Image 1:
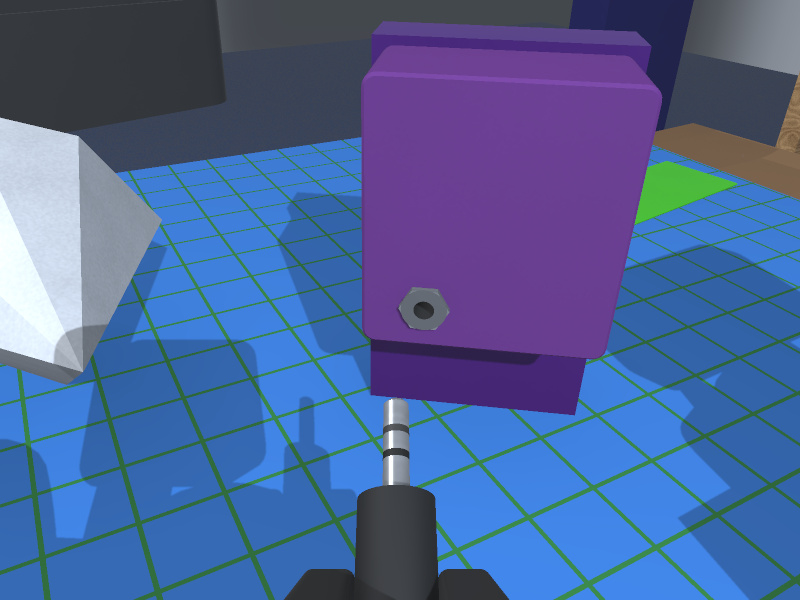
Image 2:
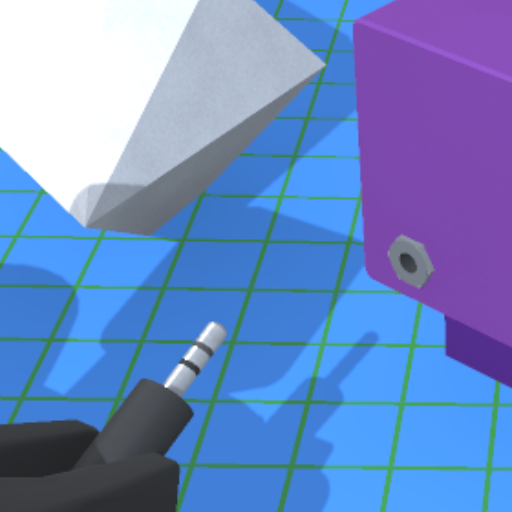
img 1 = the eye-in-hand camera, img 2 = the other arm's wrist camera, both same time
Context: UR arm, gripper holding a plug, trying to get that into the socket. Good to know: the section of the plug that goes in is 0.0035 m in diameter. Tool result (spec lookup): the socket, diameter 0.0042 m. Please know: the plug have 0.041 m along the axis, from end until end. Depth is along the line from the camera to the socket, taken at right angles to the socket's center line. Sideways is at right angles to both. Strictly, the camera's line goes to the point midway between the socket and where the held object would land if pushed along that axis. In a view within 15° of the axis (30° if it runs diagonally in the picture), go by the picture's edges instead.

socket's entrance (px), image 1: [423, 310]
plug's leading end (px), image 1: [396, 402]
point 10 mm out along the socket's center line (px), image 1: [418, 338]
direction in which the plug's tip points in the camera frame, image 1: [0.00, -0.80, 0.60]
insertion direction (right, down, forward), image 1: [0.13, -0.51, 0.85]
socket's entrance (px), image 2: [408, 263]
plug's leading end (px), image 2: [219, 326]
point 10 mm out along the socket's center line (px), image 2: [369, 288]
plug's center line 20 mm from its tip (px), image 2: [142, 430]
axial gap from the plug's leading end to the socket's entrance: 43 mm
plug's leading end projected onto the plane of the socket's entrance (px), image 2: [404, 210]
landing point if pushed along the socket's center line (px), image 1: [423, 260]

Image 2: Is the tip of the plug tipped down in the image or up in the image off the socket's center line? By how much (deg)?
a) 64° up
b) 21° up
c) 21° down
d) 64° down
b

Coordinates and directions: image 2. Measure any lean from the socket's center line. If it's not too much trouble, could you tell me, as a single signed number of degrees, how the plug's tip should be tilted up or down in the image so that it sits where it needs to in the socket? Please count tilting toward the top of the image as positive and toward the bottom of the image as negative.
-21°

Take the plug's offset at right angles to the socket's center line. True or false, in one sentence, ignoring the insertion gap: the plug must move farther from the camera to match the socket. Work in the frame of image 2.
True, it must move farther from the camera.

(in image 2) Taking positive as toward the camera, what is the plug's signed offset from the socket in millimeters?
+8 mm
